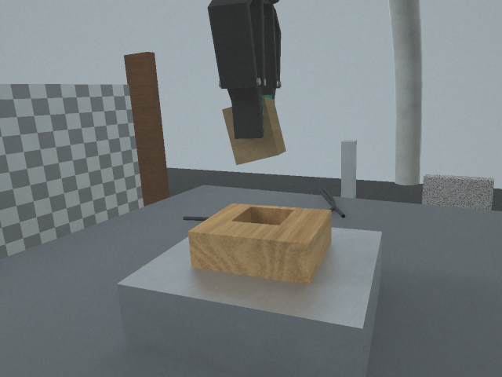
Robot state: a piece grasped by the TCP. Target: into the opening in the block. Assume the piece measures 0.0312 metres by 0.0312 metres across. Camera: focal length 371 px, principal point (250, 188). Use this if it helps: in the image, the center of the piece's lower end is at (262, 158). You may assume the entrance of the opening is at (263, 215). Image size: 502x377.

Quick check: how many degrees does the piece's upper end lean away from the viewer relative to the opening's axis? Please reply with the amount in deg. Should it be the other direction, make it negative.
7
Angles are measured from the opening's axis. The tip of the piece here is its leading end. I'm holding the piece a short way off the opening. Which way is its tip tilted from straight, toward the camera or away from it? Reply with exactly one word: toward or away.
toward
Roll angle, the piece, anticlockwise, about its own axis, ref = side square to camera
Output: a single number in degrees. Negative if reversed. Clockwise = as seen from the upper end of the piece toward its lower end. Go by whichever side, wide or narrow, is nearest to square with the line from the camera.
-14
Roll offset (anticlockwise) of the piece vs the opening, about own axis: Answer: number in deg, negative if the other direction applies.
8
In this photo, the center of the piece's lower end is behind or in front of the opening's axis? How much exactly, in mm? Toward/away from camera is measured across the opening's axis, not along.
Unclear from this view: probably between 8.0 mm in front and 3.0 mm behind. I'd look again from closer, or from another side.
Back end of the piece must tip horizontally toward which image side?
Right
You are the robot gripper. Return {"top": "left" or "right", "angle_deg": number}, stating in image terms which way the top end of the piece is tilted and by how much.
{"top": "left", "angle_deg": 11}
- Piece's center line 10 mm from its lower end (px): (258, 144)
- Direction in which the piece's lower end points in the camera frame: [0.25, 0.96, 0.12]
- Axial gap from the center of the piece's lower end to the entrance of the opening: 44.3 mm
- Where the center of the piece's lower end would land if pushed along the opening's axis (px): (264, 215)
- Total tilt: 13°
